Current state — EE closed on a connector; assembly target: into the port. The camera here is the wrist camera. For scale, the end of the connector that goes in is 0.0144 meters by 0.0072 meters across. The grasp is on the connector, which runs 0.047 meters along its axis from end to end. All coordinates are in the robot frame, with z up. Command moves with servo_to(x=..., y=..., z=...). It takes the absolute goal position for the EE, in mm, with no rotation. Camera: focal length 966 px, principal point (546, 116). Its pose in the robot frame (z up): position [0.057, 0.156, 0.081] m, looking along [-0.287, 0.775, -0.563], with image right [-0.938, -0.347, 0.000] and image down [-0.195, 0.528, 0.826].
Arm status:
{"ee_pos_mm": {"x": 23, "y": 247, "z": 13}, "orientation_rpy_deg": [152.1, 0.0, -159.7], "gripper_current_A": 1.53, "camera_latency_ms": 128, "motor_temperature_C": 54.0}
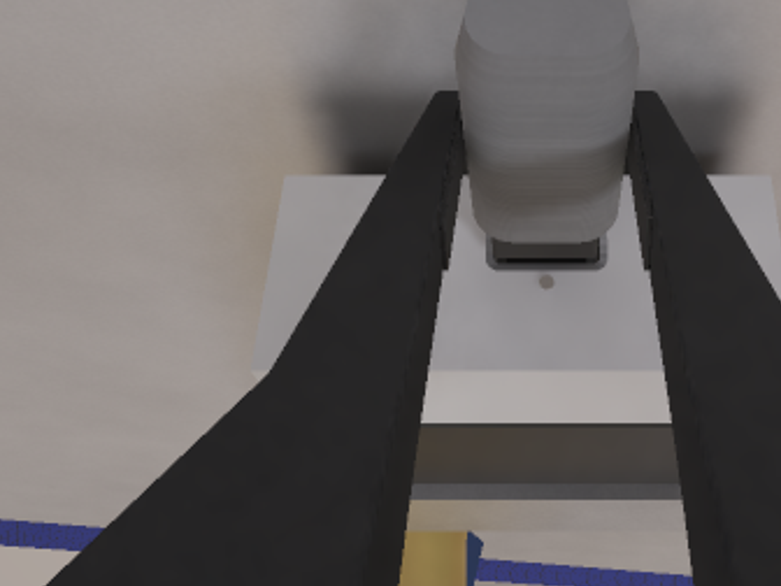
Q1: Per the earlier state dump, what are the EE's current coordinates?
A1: {"x": 23, "y": 247, "z": 13}
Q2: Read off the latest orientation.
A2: [152.1, 0.0, -159.7]
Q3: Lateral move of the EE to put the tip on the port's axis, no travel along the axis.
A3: servo_to(x=23, y=247, z=13)
